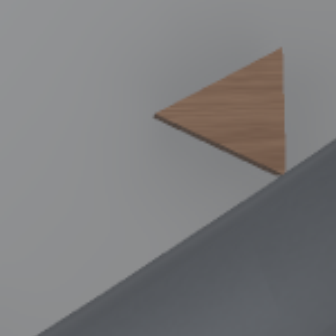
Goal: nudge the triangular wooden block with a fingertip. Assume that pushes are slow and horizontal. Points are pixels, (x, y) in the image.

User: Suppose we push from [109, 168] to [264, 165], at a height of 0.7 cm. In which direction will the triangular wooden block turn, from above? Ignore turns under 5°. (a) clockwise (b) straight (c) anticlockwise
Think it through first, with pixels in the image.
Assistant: In the image, it goes mostly right.
The center of mass is at [237, 114].
The push's line passes below the center of mass.
Pushing right, below the center of mass, turns it counterclockwise.
Answer: c
